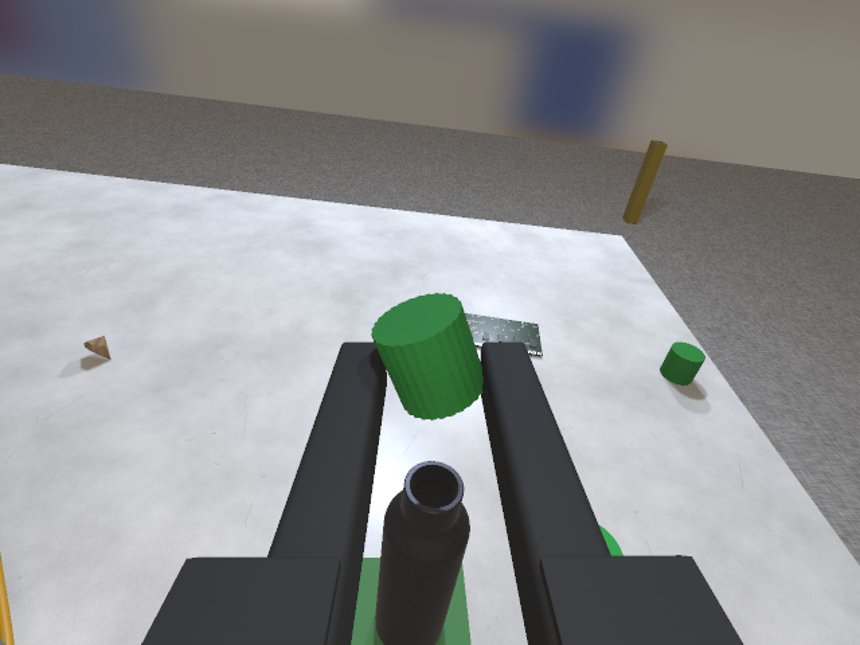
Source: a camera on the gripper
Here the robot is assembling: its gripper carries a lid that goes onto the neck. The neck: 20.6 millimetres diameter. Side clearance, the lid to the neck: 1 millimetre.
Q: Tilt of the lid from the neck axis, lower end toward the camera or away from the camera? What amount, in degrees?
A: toward, 2°
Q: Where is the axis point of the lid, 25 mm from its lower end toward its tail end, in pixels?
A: (417, 321)
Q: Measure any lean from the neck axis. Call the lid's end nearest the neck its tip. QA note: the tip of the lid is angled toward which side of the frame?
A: Right
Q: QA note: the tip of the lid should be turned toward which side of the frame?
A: Left
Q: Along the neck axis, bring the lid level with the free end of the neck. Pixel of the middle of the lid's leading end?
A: (430, 463)
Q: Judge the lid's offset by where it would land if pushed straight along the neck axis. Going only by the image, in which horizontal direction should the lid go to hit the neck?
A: Rightward
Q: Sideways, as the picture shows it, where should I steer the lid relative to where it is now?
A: Further right
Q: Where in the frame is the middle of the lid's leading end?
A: (443, 388)
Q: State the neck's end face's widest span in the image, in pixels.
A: 58 px
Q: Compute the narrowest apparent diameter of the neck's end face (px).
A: 50 px
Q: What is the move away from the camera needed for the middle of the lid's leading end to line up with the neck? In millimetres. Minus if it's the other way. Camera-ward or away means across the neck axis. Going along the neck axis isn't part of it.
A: -8.4
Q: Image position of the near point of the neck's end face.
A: (429, 511)
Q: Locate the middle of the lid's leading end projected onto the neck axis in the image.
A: (448, 410)
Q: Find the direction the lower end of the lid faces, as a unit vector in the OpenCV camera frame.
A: [0.31, 0.83, 0.47]
